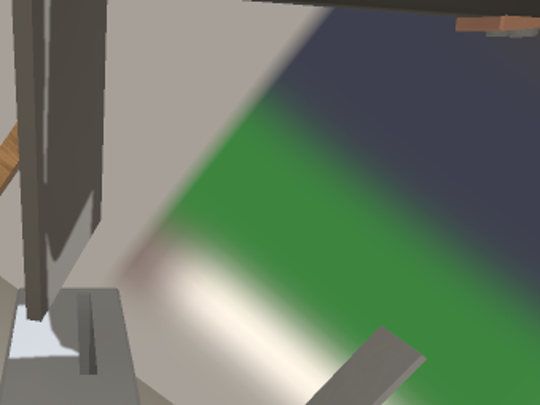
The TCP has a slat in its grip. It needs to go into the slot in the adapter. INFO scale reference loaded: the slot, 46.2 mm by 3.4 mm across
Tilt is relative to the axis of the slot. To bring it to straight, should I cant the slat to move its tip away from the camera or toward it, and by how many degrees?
Tip toward the camera, 11°

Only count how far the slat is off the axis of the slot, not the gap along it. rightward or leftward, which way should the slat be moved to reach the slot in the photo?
rightward

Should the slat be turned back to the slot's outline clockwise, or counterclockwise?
counterclockwise
